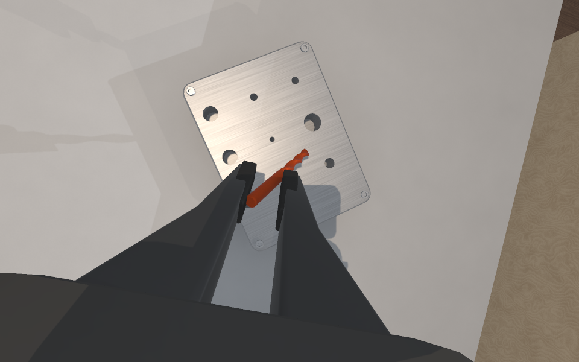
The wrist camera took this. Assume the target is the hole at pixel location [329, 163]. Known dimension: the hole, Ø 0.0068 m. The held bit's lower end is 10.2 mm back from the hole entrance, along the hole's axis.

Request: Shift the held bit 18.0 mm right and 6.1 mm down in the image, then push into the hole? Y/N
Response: No. Swing the held bit's rear end 29° right and 20° up in the image, pivoting on its leading end. Then make that move, and slide it straight in.
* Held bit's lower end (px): (306,152)
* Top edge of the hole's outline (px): (329,158)
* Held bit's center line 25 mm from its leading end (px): (292,164)
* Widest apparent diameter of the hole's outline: 10 px
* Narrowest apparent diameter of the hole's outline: 10 px
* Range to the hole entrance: 19.6 cm
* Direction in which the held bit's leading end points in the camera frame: [0.36, -0.36, 0.86]
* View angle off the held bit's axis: 24°
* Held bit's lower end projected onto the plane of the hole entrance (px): (302,153)
